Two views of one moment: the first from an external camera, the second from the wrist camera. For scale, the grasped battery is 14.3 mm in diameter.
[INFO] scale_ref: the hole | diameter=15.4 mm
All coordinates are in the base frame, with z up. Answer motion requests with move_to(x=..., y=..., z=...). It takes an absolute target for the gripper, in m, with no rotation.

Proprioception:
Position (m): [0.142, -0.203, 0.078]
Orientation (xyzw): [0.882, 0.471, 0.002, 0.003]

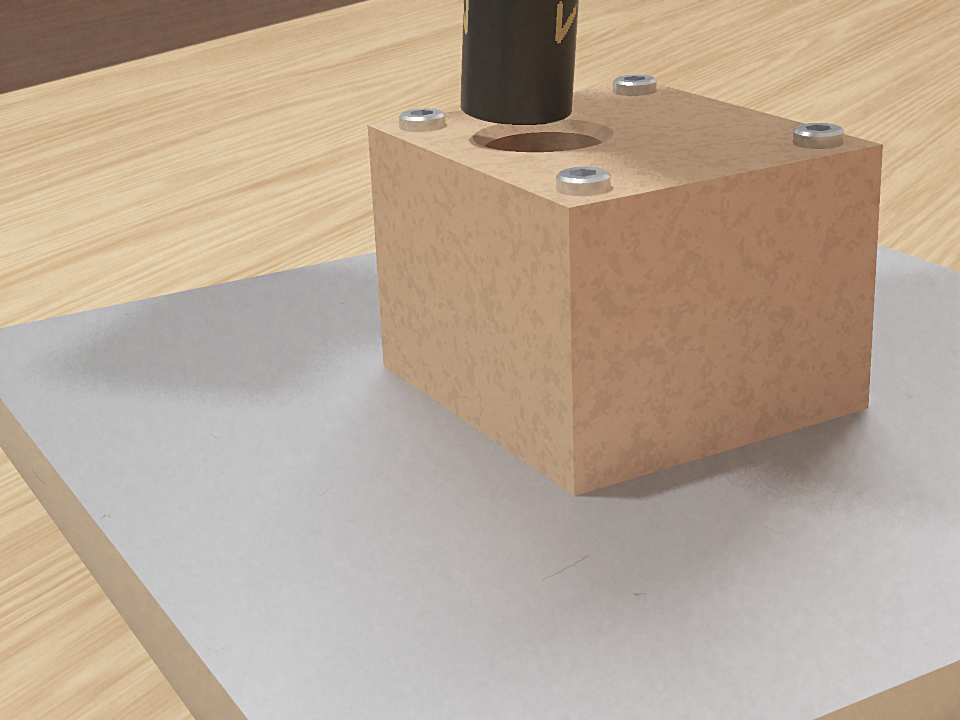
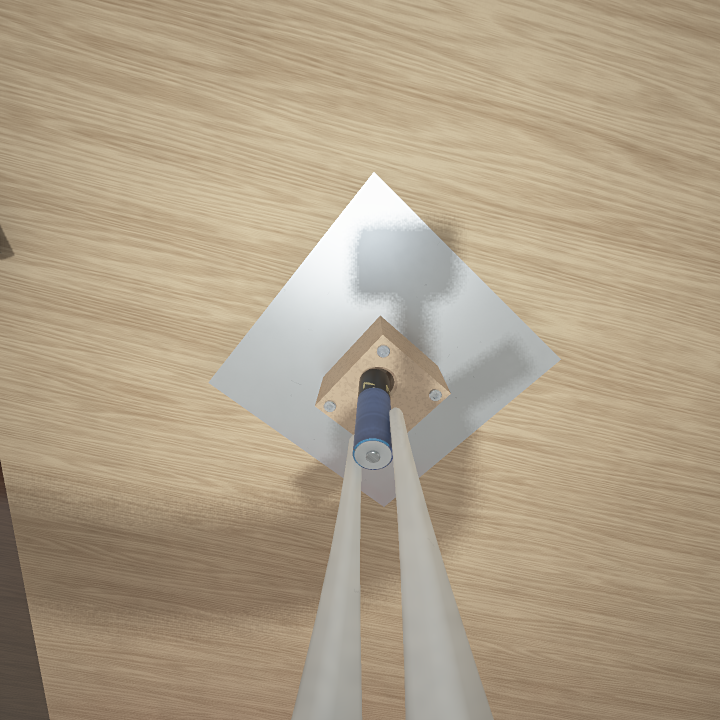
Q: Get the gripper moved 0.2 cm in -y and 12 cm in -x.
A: move_to(x=0.022, y=-0.205, z=0.078)
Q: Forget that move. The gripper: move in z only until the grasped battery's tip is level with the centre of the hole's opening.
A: move_to(x=0.142, y=-0.203, z=0.075)
